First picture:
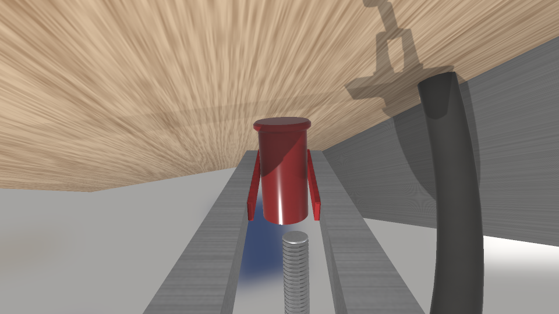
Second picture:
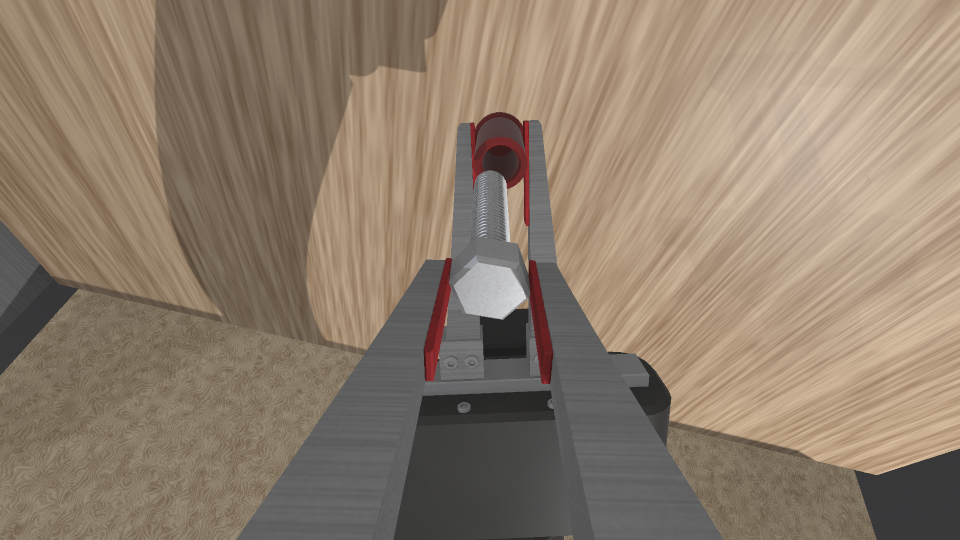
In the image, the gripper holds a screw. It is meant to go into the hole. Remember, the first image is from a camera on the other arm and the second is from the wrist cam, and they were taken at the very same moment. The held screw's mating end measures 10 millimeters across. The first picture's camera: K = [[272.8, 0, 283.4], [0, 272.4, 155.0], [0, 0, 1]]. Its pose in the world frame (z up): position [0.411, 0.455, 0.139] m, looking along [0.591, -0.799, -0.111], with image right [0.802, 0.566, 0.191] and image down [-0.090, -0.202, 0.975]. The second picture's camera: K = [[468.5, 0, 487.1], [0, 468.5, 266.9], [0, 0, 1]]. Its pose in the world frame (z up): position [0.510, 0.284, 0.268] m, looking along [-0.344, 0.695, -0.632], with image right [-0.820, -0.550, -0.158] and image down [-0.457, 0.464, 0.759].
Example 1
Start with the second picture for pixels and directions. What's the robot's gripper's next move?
Swing the screw's tail end 7° closer to the camera, pivoting on its tip. Shift the screw 3.0 mm right and 4.5 mm closer to the camera. Then guide it straight in.
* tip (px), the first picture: [295, 236]
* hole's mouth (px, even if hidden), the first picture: [285, 213]
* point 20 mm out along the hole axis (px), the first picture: [287, 258]
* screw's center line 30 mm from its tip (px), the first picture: [297, 308]
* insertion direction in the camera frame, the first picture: [-0.04, -0.96, -0.27]
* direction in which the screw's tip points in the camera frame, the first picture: [-0.03, -0.99, -0.16]
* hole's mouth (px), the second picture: [500, 164]
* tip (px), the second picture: [490, 185]
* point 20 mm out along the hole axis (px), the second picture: [500, 183]
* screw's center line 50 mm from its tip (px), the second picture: [490, 281]
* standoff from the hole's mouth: 7.2 mm
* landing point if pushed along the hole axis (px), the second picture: [490, 177]
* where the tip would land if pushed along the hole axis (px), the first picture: [294, 218]
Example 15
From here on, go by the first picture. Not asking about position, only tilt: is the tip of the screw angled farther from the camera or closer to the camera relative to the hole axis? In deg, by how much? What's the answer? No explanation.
farther, 7°
